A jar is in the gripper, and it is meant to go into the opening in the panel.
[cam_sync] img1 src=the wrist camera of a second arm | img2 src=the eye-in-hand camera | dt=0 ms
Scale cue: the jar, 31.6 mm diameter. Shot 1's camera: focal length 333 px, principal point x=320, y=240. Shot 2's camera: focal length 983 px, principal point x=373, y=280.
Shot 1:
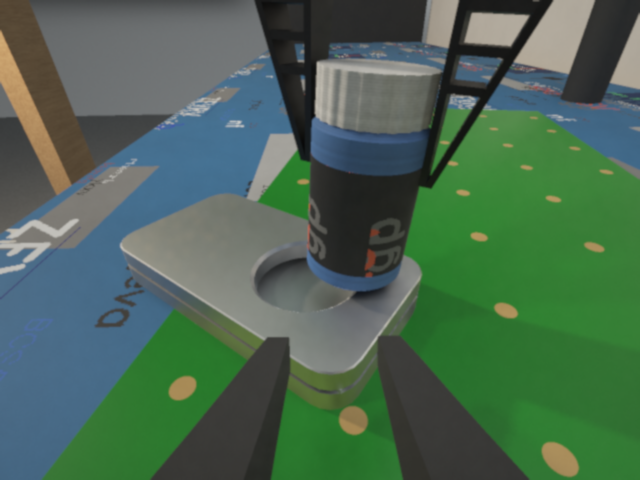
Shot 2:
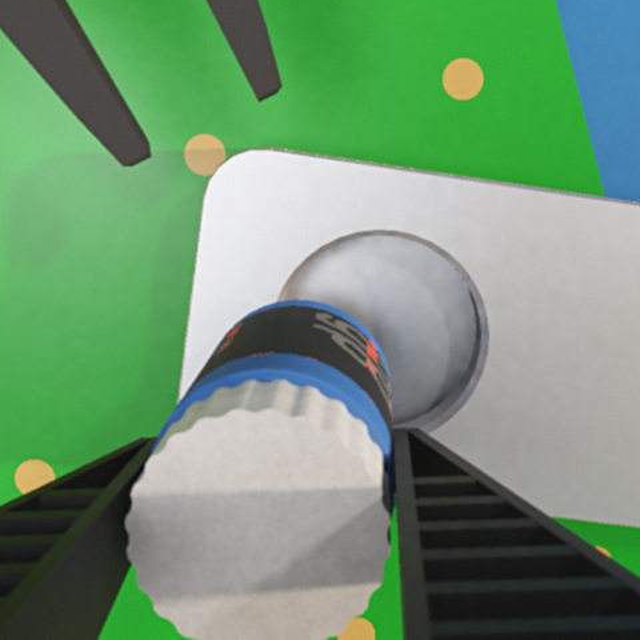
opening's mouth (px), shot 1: x=306, y=271
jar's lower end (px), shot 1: x=352, y=263
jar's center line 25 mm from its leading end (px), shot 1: x=361, y=198
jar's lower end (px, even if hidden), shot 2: x=299, y=386
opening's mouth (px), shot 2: x=379, y=339
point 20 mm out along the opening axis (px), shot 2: x=387, y=365
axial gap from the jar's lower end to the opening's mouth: 3.0 mm
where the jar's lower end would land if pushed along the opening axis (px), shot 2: x=299, y=382
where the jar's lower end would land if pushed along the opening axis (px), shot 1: x=352, y=270
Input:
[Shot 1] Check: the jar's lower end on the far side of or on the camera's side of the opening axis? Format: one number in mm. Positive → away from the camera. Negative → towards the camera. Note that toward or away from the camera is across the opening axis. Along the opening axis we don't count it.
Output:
0.7
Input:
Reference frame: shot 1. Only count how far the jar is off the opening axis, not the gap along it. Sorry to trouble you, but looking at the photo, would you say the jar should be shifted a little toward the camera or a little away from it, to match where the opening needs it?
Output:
toward
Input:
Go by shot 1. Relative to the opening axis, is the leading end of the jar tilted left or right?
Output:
left
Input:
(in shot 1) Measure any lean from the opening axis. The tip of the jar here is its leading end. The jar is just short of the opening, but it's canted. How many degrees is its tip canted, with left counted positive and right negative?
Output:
+4°
